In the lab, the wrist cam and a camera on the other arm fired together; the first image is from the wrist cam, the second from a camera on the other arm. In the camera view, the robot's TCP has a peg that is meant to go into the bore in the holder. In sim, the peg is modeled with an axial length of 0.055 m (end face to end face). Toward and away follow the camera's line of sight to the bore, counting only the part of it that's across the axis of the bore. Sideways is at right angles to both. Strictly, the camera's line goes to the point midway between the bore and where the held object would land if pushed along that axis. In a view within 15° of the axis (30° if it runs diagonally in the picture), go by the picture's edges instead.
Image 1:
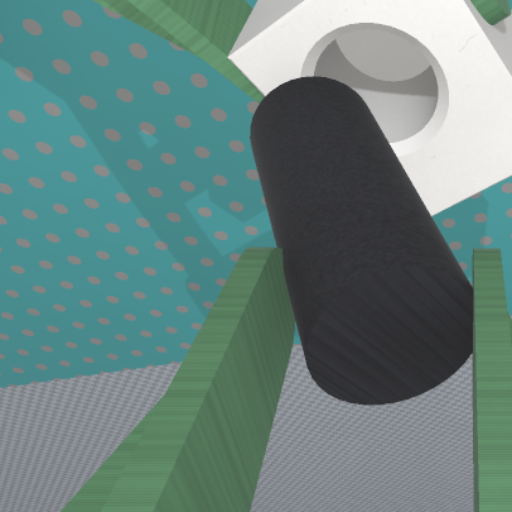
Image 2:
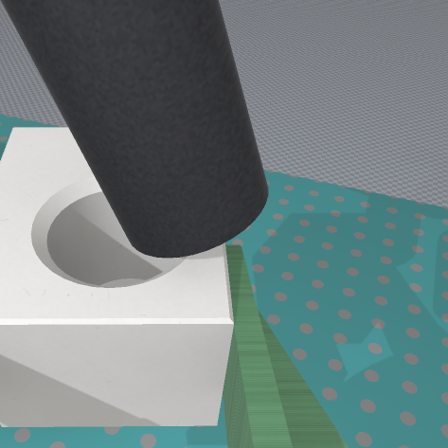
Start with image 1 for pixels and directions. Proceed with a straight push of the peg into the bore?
Not yet. Tilt the peg's back end 18° left and 12° away from the camera, pivoting on its leading end. Move the peg 8.5 mm right and 8.8 mm toward the camera. Then guide it straight in.
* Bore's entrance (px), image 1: (375, 96)
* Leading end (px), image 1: (314, 136)
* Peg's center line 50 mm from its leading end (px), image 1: (388, 317)
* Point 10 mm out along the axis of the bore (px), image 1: (369, 127)
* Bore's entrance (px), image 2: (116, 224)
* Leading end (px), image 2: (194, 207)
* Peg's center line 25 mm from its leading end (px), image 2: (127, 35)
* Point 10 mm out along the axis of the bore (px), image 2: (110, 171)
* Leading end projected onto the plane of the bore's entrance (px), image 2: (193, 230)
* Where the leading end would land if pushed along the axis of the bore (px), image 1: (318, 122)
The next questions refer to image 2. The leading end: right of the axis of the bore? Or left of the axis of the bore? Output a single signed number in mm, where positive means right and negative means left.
12.1
